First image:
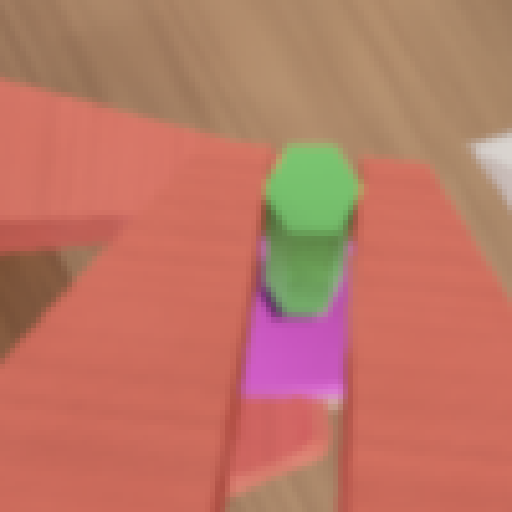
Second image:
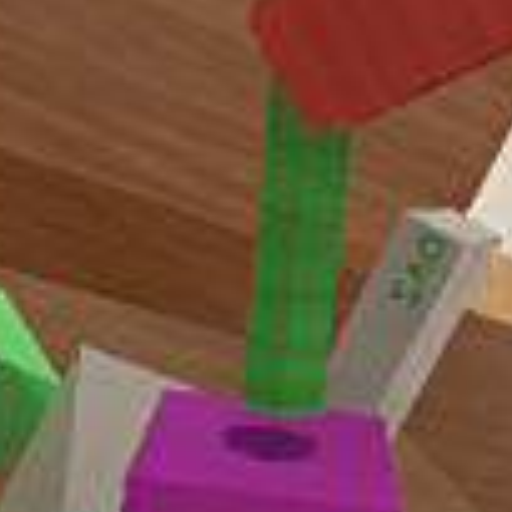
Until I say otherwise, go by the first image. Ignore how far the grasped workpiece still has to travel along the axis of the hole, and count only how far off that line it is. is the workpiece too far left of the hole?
no
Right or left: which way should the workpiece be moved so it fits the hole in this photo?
left
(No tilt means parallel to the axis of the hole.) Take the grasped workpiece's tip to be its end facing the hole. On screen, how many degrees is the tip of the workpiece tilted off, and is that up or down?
2°, down
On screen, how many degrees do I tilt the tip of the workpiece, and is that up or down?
2°, up
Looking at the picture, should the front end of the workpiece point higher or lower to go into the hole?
higher
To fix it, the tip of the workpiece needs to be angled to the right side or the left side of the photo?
It needs to be angled to the right side.
